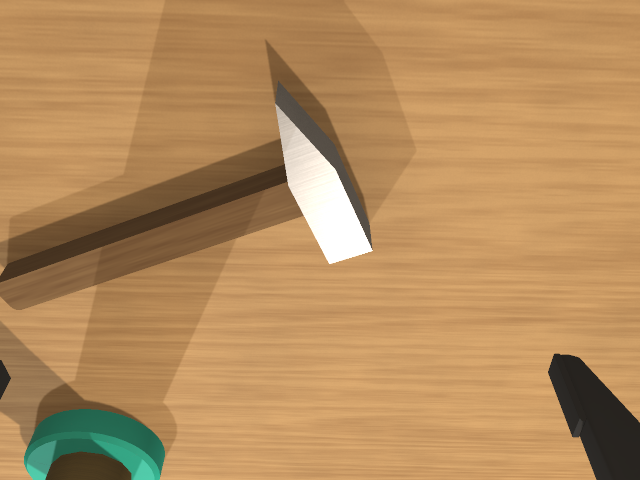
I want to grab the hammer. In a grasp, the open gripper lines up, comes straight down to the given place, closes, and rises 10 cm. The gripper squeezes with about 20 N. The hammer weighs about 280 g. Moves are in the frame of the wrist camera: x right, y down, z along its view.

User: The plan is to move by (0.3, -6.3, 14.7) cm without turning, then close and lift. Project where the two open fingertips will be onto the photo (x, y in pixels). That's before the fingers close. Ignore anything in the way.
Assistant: (187, 155) and (429, 151)

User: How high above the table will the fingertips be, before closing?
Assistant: 0.8 cm

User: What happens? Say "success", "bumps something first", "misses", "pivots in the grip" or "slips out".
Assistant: success

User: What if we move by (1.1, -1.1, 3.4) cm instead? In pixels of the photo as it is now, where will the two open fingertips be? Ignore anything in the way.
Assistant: (119, 296) and (540, 291)

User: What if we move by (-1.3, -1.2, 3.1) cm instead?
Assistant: (19, 293) and (449, 287)
